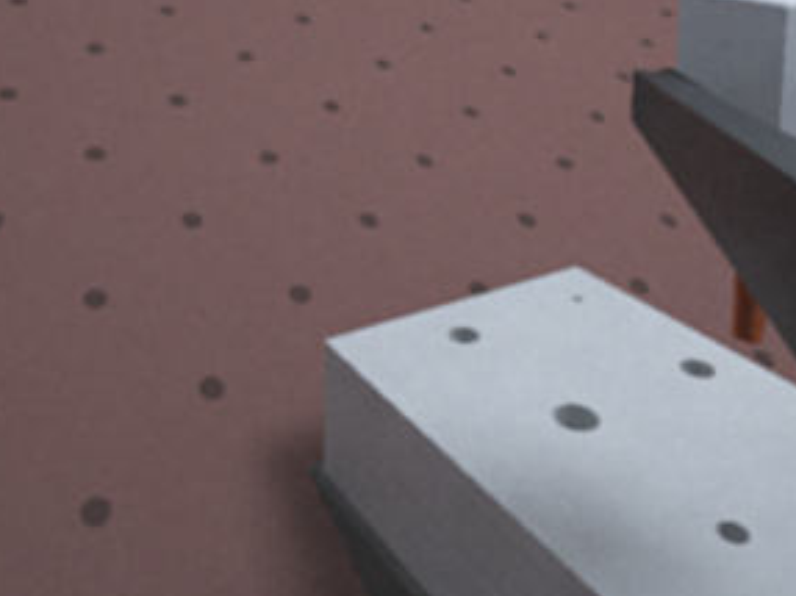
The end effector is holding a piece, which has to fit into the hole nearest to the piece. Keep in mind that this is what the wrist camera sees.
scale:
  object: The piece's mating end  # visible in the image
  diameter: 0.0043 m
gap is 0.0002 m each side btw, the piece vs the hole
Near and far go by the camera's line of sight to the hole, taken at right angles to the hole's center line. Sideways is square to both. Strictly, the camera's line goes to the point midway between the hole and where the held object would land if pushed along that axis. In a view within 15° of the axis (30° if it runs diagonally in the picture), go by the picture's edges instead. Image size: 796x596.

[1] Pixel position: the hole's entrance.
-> (732, 532)
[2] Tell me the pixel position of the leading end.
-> (747, 338)
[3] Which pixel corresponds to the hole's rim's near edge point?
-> (732, 543)
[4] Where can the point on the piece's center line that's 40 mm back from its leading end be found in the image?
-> (766, 54)
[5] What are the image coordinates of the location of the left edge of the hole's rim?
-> (715, 527)
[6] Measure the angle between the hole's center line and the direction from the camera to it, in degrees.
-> 55 degrees
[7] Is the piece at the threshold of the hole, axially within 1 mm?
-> no
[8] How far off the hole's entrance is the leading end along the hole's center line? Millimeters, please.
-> 29.0 mm
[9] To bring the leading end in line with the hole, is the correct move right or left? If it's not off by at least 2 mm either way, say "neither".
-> neither
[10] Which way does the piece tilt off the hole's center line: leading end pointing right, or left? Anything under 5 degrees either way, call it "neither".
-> neither
